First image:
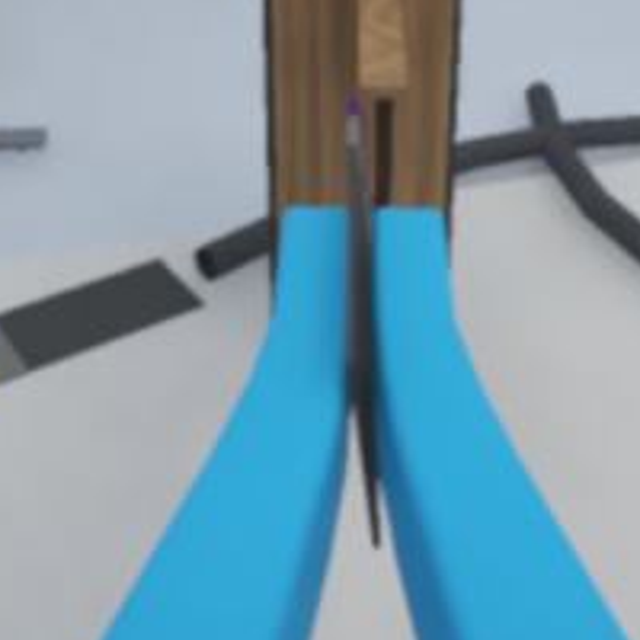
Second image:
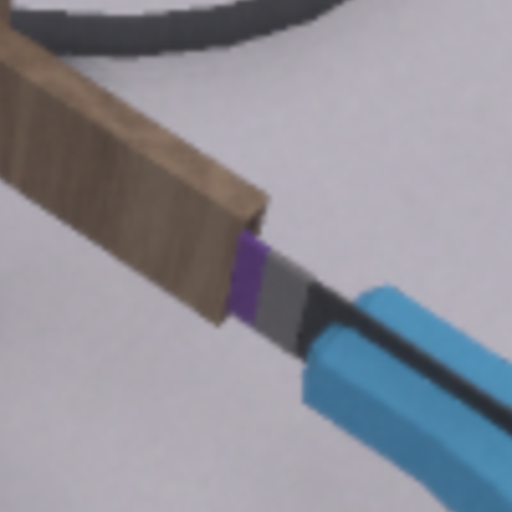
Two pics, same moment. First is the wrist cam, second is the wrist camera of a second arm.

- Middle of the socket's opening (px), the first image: (381, 178)
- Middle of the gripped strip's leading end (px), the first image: (362, 173)
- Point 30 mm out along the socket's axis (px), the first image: (388, 356)
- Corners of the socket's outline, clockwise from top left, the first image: (375, 100), (391, 100), (388, 251), (372, 251)
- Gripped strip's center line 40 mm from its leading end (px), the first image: (364, 437)
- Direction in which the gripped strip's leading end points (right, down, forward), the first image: [0.03, -0.41, 0.91]
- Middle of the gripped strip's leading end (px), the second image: (235, 271)
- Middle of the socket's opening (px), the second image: (243, 263)
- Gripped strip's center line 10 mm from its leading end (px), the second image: (303, 317)
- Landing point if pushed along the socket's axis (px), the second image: (233, 270)
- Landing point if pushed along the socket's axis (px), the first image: (362, 172)
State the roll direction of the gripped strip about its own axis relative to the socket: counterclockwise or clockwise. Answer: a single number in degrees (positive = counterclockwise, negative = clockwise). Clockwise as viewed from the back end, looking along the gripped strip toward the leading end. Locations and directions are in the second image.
6.6
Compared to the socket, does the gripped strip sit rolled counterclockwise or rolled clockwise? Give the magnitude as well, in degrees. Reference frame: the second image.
Counterclockwise, 6.6 degrees
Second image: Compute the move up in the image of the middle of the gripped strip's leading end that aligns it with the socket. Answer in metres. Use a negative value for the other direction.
0.001
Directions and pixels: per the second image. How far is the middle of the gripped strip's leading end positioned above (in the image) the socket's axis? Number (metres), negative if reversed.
-0.001
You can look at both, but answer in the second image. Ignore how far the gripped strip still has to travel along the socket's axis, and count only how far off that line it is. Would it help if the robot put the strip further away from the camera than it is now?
Yes
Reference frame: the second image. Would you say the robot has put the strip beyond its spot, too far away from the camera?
No
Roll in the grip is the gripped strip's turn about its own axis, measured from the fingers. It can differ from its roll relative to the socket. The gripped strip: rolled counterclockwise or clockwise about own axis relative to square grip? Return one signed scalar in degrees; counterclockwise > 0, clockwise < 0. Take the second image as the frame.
7.0
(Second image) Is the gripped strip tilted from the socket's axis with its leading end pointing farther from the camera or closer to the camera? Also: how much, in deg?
Closer, 0.2 degrees
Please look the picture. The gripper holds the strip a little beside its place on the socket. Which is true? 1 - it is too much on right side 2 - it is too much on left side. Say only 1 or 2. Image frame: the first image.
2
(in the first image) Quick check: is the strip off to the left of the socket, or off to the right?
It's off to the left.
